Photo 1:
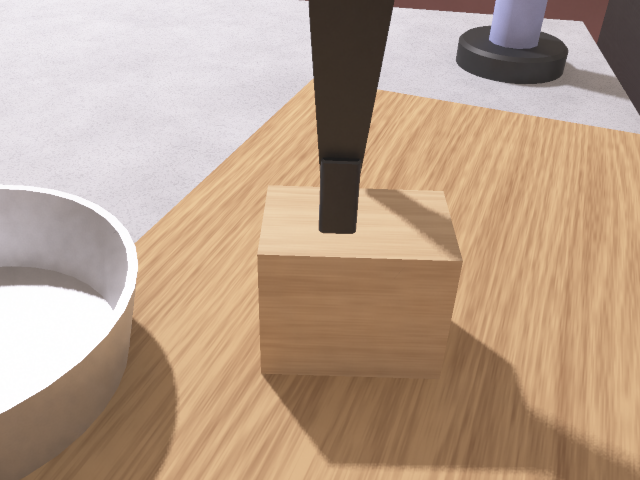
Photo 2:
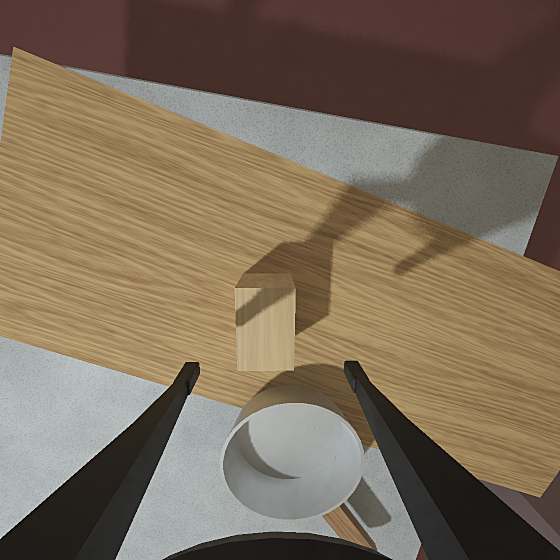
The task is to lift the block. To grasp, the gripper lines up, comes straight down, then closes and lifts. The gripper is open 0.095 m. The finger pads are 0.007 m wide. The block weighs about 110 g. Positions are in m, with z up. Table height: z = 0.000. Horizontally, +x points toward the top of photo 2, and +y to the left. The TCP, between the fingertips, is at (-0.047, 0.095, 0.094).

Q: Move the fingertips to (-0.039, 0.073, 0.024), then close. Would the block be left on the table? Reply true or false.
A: true

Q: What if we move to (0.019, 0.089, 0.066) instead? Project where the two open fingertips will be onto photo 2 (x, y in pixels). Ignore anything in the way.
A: (213, 262) and (346, 262)

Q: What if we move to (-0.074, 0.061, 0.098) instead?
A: (253, 406) and (393, 404)

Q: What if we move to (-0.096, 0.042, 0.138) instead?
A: (283, 494) and (457, 490)

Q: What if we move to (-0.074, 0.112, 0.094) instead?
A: (178, 404) and (318, 403)

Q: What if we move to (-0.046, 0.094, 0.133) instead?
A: (181, 408) and (367, 406)

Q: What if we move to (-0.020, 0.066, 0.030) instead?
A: (251, 299) and (358, 299)

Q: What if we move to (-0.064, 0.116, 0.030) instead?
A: (197, 346) and (301, 346)

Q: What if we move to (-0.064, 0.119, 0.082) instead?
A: (173, 380) and (305, 379)
